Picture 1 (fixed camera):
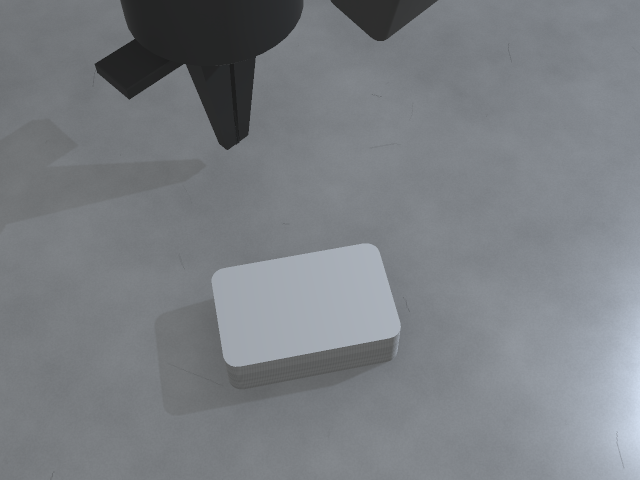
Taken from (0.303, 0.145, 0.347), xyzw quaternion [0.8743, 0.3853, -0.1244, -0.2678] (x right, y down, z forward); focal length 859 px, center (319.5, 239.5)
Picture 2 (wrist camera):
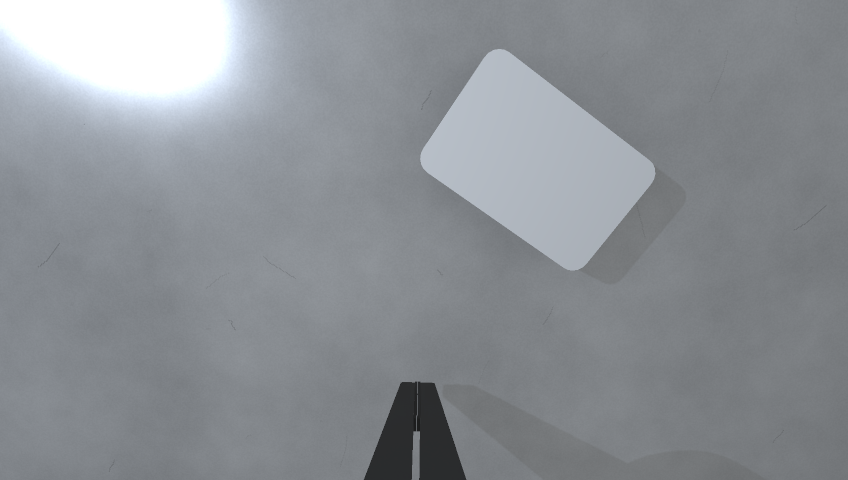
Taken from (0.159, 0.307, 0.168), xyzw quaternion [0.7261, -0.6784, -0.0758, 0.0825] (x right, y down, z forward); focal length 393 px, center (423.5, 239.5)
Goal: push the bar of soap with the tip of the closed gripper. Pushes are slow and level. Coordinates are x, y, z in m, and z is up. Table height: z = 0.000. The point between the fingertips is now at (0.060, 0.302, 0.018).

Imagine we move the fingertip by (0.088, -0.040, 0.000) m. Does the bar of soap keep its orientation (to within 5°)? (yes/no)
no
